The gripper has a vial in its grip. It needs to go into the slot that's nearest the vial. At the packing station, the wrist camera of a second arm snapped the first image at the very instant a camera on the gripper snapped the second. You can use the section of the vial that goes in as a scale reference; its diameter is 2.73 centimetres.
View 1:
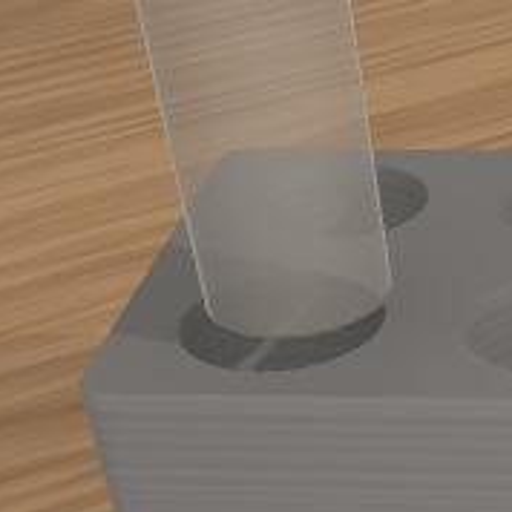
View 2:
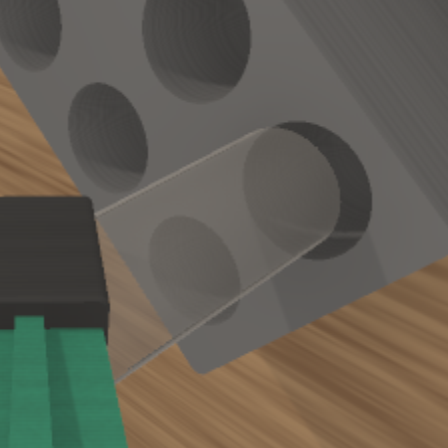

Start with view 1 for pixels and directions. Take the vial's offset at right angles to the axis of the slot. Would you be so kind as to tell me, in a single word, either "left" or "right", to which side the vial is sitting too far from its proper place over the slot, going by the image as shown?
right
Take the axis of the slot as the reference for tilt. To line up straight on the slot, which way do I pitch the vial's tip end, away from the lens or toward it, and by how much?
Away from the lens, 3°
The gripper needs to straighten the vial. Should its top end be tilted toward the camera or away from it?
toward
